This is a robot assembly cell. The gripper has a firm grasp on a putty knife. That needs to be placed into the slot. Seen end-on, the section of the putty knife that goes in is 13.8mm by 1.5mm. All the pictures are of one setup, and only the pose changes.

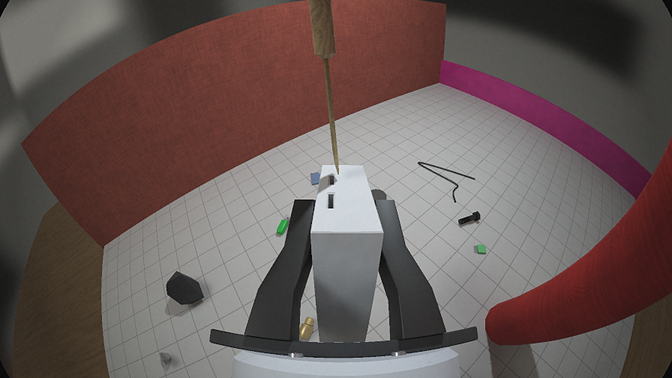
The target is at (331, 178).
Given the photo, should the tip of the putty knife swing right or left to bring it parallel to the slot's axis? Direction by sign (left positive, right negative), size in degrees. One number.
5.5
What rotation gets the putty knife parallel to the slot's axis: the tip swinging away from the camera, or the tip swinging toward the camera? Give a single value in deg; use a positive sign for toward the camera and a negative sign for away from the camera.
10.8
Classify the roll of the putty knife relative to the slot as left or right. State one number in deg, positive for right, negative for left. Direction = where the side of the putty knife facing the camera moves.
7.4
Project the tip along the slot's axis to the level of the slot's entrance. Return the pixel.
(336, 176)

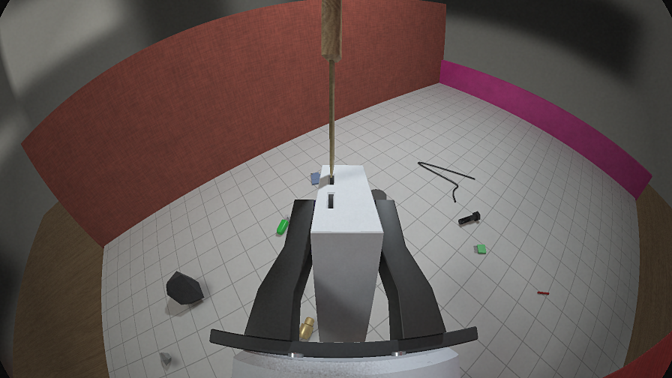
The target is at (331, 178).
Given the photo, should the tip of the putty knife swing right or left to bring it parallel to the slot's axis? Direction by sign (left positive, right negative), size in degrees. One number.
0.1
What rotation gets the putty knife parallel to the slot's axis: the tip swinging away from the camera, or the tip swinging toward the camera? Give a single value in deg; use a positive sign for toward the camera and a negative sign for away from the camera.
0.8
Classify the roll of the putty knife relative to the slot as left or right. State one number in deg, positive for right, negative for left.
-3.9
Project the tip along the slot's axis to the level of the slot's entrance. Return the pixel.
(332, 177)

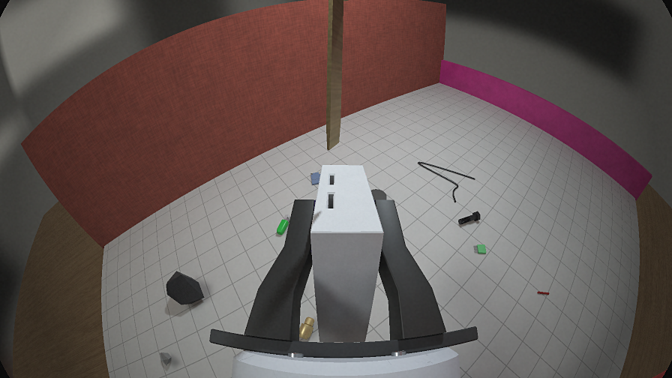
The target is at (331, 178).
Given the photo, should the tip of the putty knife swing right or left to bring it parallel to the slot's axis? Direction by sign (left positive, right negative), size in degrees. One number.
-1.0
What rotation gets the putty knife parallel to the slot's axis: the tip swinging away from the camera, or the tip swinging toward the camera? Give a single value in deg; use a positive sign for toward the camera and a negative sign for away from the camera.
0.0
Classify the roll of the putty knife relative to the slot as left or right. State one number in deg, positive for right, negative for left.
-16.2
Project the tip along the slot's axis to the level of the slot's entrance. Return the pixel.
(333, 206)

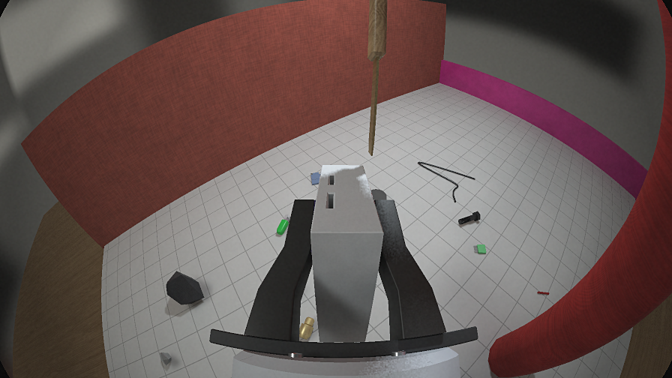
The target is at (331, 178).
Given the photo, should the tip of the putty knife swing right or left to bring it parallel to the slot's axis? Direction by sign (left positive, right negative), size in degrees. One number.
-1.9
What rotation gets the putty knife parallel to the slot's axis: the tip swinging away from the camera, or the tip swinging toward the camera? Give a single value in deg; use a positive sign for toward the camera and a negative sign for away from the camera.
-4.9
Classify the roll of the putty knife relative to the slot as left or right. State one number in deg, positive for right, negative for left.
0.0
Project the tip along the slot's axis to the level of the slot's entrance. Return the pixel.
(369, 165)

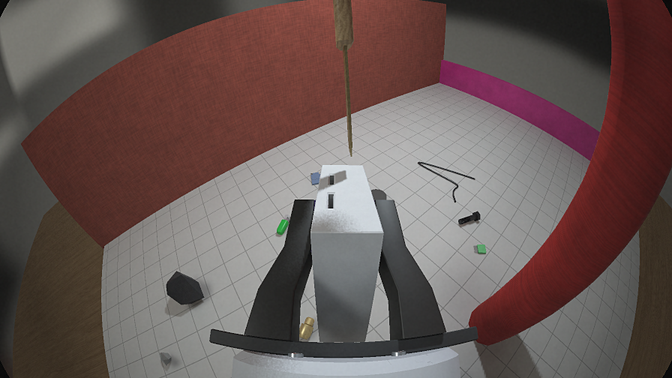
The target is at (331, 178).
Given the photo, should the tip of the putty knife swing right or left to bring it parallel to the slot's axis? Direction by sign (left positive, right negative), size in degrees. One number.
3.8
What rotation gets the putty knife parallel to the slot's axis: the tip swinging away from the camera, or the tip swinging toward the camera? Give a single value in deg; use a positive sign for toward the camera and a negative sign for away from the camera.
-0.6
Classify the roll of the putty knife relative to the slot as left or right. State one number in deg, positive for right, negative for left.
1.3
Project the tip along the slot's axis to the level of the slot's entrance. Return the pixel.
(350, 172)
